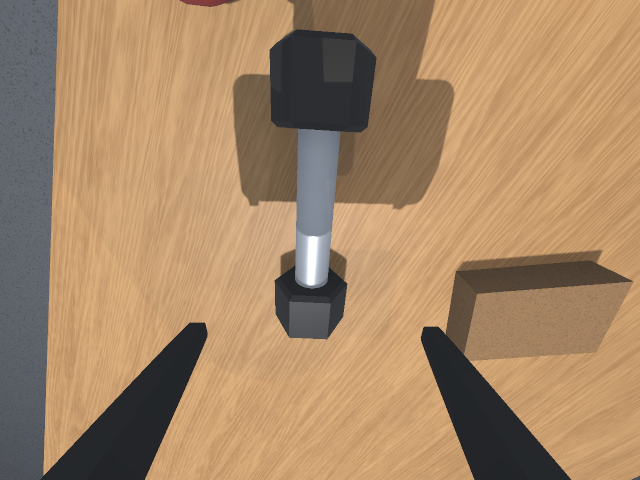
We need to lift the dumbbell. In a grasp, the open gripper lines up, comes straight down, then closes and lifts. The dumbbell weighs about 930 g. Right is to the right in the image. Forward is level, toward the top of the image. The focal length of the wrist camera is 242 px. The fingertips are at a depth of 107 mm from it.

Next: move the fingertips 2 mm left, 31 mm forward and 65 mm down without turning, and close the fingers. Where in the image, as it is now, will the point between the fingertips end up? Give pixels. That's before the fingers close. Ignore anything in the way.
(313, 215)

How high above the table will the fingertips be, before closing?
28 mm

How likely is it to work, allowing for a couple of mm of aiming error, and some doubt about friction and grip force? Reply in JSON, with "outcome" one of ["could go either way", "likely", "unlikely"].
{"outcome": "could go either way"}

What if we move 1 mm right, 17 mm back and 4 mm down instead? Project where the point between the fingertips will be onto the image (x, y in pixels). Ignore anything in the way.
(317, 351)

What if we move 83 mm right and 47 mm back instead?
(474, 397)

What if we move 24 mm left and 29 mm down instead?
(272, 290)

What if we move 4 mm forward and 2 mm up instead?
(314, 326)

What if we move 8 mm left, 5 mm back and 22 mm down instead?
(300, 306)

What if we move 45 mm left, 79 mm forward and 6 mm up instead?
(150, 134)

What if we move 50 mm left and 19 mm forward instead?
(191, 294)

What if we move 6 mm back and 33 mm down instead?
(316, 294)
